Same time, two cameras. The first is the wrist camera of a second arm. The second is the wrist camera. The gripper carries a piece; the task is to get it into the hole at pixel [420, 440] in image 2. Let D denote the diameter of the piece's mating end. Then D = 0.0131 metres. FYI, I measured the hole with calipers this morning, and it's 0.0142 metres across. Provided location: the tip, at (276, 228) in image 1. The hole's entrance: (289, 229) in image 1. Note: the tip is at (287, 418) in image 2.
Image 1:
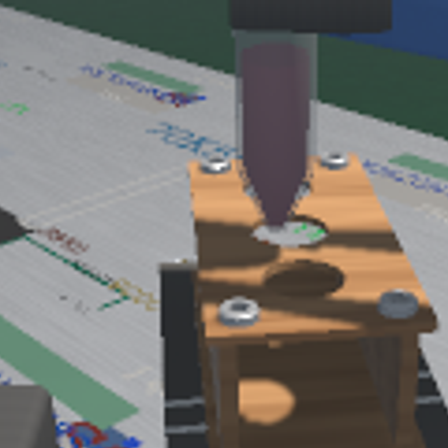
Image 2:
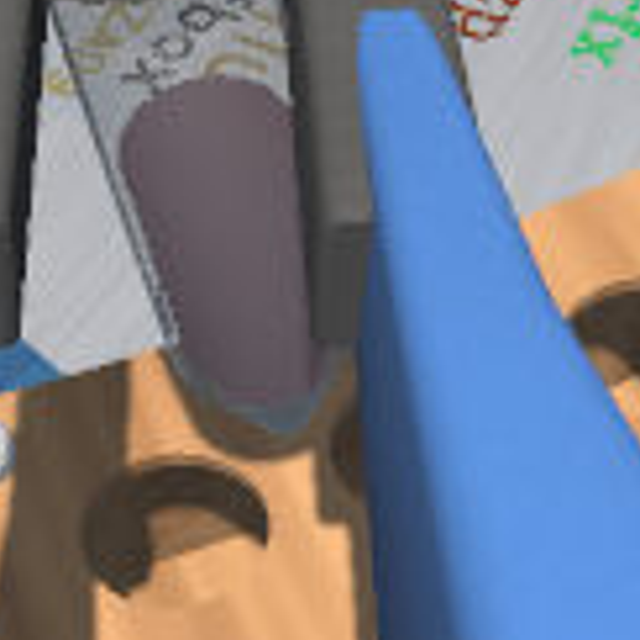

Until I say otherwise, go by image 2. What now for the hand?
Tilt the piece's rear end 6° to the right, pivoting on its tip. Move the piece 9.9 mm to the right. Then guide it straight in.
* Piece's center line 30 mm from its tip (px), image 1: (275, 71)
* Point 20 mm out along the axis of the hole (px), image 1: (289, 128)
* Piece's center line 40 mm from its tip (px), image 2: (182, 59)
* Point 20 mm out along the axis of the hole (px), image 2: (421, 287)
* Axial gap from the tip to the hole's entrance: 4.7 mm
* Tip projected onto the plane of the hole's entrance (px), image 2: (290, 450)
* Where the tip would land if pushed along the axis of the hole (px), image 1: (276, 252)
